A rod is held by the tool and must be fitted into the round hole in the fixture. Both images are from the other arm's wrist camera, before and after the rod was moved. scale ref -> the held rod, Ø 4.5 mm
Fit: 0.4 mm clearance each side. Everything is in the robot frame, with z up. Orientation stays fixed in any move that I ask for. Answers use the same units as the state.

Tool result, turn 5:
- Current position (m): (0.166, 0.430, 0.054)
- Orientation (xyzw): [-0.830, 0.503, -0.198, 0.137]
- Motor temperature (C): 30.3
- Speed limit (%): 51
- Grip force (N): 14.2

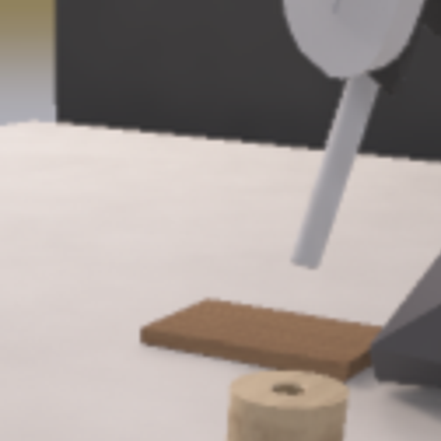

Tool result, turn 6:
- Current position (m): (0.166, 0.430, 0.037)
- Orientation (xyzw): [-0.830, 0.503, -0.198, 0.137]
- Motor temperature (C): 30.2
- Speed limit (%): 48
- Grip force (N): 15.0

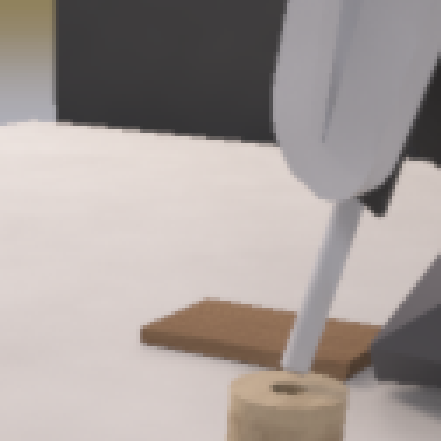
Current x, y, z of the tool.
(0.166, 0.430, 0.037)

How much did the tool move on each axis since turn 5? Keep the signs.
(0.000, 0.000, -0.017)
